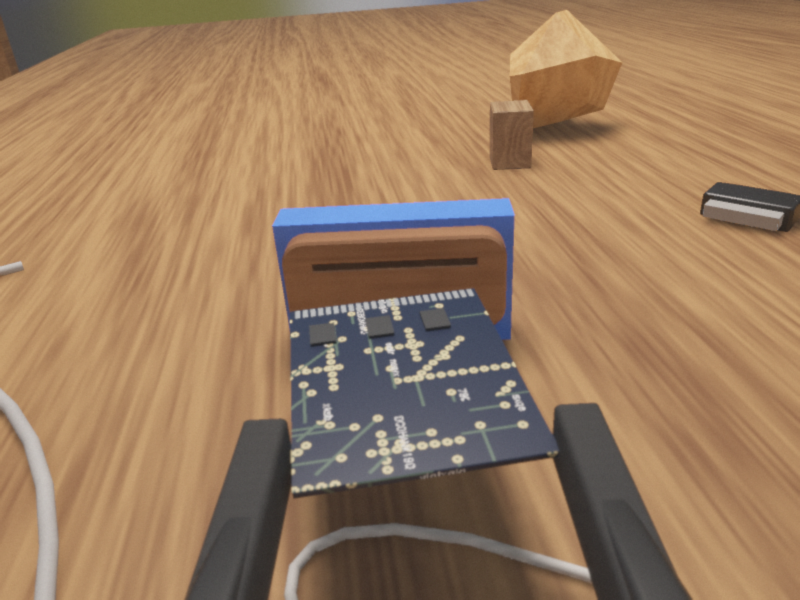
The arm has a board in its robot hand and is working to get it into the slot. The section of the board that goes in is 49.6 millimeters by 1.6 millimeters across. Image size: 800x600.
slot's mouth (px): (394, 265)
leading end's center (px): (383, 302)
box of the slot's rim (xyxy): [311, 258, 477, 271]
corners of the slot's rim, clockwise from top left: (311, 265), (477, 258), (477, 265), (312, 271)
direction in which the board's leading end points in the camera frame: [-0.15, -0.48, 0.86]
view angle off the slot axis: 26°
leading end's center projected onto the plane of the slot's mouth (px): (387, 260)
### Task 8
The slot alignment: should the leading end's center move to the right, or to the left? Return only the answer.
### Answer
right
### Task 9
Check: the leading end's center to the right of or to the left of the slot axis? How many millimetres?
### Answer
left, 2.1 mm
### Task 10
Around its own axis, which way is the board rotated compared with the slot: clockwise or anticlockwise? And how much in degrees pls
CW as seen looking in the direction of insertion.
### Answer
0°
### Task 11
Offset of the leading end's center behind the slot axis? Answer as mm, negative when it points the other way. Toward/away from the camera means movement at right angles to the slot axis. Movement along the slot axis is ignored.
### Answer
-1.5
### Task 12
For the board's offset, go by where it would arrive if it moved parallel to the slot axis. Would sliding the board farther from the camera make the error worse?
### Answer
No
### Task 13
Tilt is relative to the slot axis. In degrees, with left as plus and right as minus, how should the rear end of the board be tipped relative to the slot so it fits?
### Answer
+10°
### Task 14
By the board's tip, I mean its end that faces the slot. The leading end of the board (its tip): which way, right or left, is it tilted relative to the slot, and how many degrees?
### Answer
Left, 10°
